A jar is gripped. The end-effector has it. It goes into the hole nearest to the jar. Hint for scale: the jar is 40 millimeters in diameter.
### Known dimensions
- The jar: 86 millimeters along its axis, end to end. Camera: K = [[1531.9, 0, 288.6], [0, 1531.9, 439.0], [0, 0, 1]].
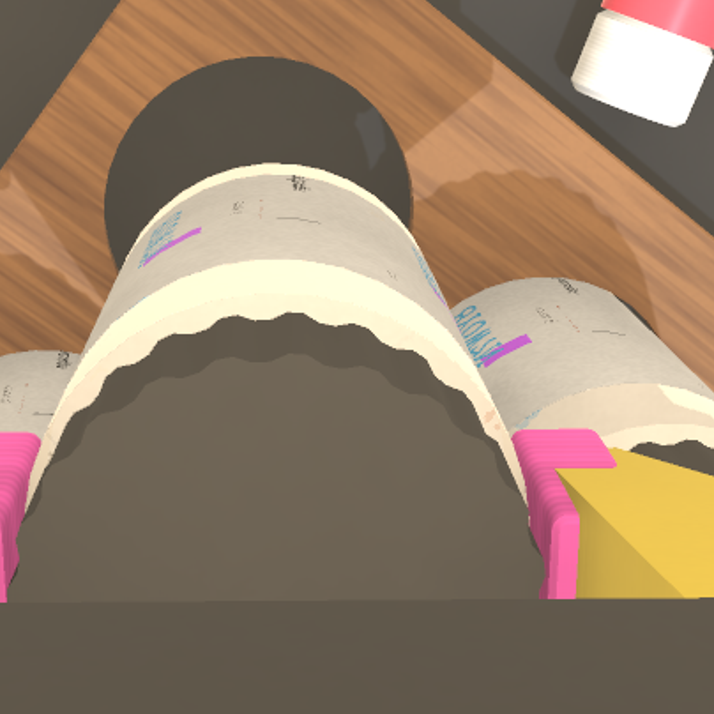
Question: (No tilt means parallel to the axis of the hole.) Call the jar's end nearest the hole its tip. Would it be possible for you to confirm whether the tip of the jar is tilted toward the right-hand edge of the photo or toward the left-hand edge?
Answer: It is tilted toward the right-hand edge.

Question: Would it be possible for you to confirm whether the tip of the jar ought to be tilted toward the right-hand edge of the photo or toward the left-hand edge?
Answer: It ought to be tilted toward the left-hand edge.

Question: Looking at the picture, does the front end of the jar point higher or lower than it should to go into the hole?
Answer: lower

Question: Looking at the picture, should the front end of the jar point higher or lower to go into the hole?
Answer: higher

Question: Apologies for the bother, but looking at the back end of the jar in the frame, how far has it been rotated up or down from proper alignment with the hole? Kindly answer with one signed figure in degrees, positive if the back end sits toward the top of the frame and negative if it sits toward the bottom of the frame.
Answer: +3°

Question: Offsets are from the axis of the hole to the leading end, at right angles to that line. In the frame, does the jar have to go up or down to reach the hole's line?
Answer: It has to go up in the frame.

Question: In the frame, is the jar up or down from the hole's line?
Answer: It's down from the line in the frame.

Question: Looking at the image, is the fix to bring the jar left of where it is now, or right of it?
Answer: The fix is to bring it left.
